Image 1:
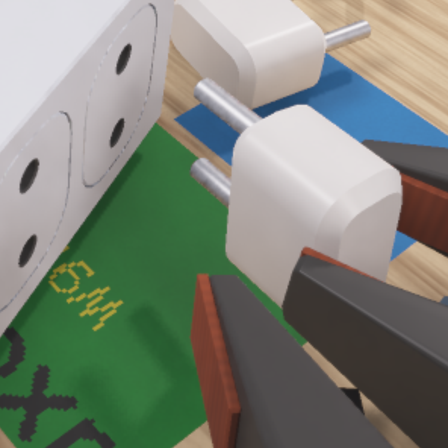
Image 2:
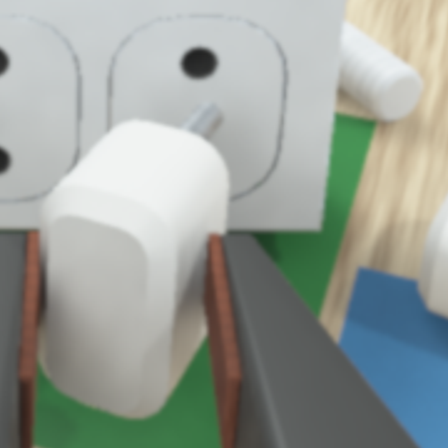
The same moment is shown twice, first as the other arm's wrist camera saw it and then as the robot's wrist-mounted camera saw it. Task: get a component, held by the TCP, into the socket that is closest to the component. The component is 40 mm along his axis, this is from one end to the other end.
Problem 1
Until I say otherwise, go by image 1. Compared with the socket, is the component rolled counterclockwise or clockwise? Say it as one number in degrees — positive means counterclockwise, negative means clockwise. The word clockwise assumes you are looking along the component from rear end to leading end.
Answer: 0
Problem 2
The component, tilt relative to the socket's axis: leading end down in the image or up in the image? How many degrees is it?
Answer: Up, 14 degrees
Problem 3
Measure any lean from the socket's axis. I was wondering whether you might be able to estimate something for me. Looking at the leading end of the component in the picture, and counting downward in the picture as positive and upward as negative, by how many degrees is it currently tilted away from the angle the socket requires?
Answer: -14°
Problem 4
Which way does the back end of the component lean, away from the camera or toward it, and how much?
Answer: Toward the camera, 22 degrees.
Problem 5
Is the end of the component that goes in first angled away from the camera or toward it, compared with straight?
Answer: away
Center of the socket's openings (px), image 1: (120, 97)
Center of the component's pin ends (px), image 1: (199, 127)
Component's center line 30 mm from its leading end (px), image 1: (319, 226)
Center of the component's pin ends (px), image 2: (206, 169)
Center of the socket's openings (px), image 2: (196, 113)
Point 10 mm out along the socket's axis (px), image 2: (201, 148)
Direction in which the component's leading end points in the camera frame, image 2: [0.42, -0.29, 0.86]
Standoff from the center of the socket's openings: 16.1 mm
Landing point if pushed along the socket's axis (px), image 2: (197, 112)
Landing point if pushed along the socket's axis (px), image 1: (120, 95)
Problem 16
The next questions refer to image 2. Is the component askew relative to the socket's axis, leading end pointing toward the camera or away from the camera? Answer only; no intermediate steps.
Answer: Away
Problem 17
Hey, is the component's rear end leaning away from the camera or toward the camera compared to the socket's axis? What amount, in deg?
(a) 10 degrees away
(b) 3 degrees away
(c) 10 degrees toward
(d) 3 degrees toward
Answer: c
